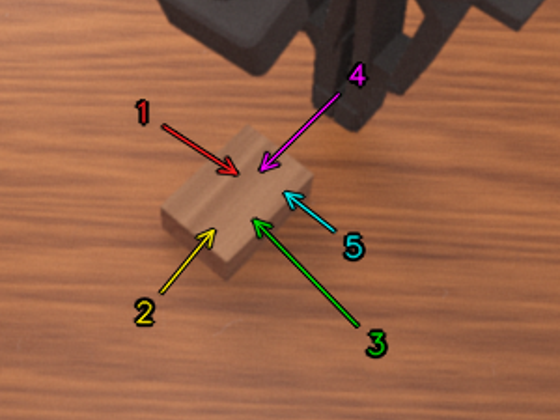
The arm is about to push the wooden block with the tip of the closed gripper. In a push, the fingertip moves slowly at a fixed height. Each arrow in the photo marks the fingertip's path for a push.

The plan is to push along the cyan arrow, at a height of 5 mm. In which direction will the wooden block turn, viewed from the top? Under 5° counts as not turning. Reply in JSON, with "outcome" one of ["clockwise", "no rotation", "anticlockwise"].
{"outcome": "anticlockwise"}
